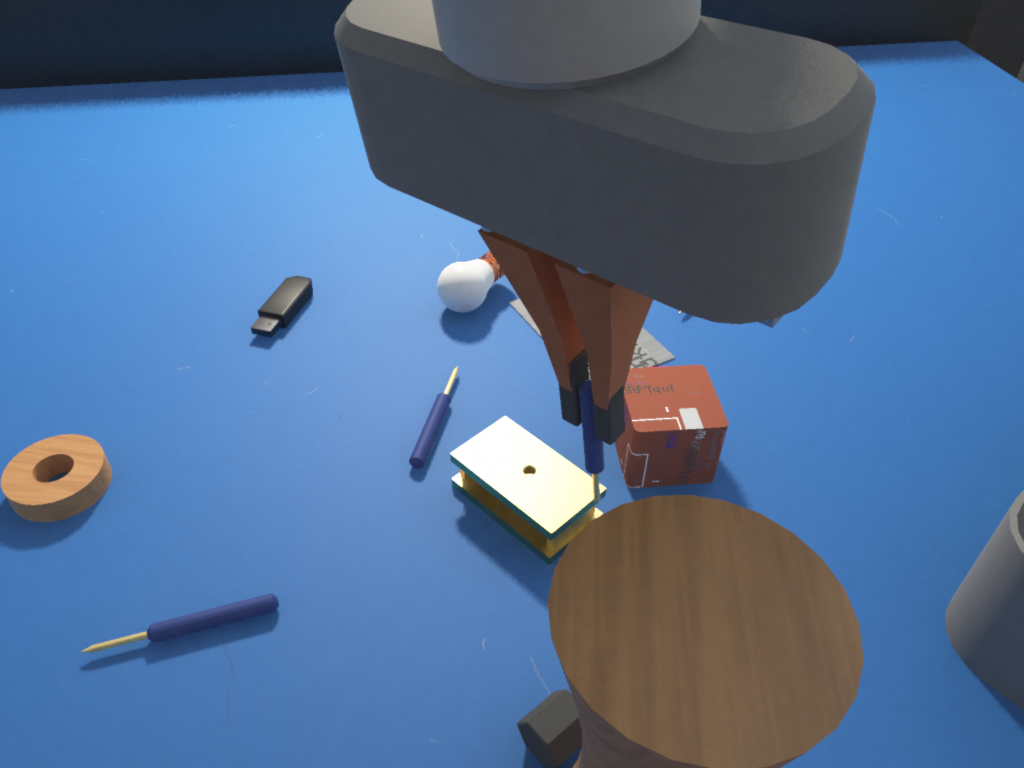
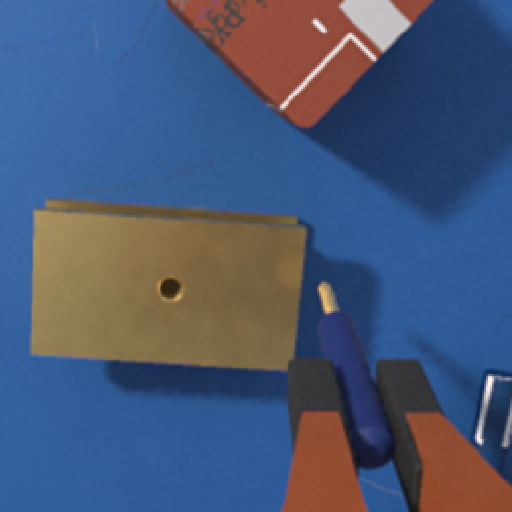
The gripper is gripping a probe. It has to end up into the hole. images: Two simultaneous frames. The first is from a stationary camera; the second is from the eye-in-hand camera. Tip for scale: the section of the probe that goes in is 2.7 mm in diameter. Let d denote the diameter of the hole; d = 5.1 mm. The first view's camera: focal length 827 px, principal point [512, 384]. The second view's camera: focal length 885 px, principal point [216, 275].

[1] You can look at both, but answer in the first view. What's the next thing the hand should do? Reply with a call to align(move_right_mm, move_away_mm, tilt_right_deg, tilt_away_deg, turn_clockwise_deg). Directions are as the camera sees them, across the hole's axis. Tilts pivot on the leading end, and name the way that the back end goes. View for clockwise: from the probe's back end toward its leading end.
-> align(-29.3, 18.1, 7, 5, 0)
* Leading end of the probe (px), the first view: [597, 504]
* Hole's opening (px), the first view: [529, 470]
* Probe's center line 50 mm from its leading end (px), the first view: [592, 425]
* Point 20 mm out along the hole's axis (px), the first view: [530, 437]
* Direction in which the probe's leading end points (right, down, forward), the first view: [0.11, 0.68, 0.72]
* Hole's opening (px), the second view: [170, 289]
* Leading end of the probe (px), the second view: [323, 282]
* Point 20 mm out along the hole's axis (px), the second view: [168, 311]
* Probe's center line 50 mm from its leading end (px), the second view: [353, 386]
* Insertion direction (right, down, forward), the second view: [-0.03, -0.22, 0.98]
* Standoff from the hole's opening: 3 mm
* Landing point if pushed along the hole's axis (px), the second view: [321, 279]
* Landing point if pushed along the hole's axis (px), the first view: [596, 509]
